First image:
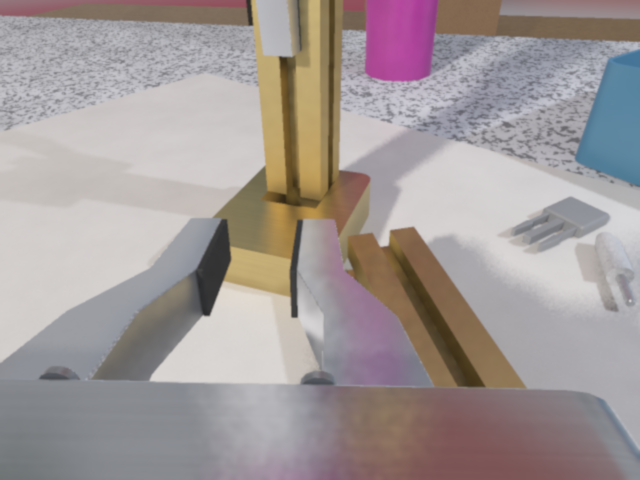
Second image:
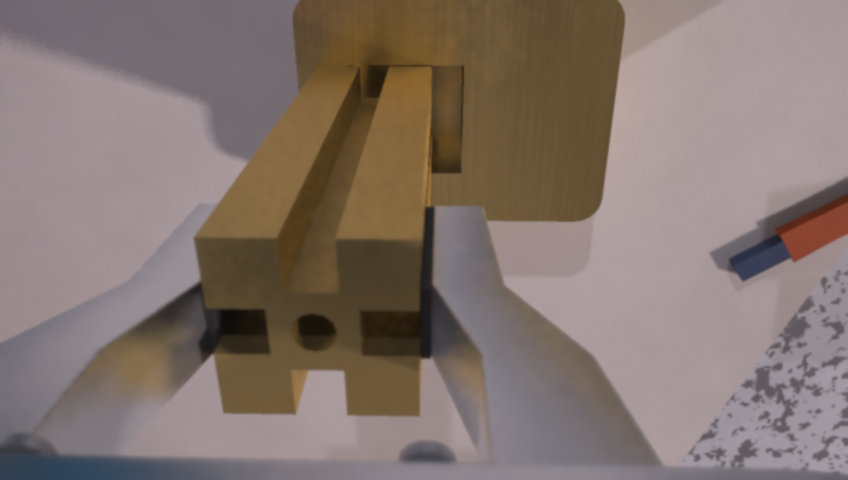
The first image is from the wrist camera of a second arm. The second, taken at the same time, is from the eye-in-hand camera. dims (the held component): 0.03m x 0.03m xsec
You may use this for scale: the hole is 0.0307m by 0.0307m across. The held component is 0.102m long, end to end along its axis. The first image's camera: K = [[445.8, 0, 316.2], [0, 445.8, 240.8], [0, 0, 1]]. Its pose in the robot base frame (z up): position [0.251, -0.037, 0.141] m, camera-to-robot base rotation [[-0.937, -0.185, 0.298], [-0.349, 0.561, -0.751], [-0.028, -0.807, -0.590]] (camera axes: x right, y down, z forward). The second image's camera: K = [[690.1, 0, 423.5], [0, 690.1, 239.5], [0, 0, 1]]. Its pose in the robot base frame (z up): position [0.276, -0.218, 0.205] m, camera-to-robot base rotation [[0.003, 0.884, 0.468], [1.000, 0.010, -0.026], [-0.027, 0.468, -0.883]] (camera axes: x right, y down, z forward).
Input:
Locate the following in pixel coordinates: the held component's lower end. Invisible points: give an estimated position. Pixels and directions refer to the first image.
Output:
(304, 182)
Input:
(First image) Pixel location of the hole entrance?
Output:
(298, 190)
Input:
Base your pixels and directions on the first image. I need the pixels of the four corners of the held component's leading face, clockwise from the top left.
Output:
(289, 166), (338, 174), (320, 200), (267, 190)
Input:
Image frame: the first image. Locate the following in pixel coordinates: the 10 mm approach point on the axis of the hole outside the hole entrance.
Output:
(297, 173)
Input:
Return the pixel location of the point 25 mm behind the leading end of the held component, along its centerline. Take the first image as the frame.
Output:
(303, 139)
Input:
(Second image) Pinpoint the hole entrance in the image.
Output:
(406, 121)
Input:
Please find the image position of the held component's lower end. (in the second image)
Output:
(376, 121)
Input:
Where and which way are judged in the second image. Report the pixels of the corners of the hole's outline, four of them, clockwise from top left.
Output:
(347, 64), (464, 65), (461, 173), (353, 172)
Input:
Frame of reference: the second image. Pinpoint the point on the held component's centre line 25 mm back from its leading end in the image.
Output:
(367, 152)
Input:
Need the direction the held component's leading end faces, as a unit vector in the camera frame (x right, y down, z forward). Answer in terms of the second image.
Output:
[0.03, -0.45, 0.89]
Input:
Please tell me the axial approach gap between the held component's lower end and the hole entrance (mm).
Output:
0.5
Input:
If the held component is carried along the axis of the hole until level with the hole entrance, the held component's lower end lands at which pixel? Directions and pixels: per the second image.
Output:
(376, 121)
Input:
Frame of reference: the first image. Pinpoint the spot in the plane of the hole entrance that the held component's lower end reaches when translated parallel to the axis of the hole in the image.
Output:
(304, 183)
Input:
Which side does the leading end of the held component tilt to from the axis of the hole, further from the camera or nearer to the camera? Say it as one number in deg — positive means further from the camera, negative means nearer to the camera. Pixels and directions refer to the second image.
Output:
1
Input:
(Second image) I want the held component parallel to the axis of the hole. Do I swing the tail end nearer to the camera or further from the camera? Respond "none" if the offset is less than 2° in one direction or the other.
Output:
none
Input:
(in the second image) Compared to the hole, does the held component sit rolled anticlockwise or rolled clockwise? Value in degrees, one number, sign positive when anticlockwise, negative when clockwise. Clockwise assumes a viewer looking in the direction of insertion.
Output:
0
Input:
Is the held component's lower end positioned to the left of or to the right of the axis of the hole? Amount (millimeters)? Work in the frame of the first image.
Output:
3.3 mm right
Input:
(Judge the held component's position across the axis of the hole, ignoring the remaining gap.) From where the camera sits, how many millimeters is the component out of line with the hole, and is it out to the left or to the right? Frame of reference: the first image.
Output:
3.3 mm, to the right
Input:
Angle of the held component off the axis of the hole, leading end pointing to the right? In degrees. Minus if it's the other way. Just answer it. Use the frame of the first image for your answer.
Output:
-1
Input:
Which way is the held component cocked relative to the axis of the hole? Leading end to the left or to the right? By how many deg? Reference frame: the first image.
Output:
1° left
